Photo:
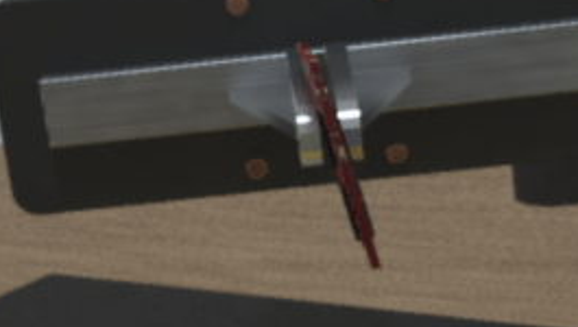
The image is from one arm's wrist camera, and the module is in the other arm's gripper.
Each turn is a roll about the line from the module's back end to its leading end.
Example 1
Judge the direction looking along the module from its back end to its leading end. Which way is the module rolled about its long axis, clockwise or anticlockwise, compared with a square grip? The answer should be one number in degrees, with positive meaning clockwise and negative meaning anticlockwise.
+11
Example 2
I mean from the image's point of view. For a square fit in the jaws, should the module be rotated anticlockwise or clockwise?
Clockwise
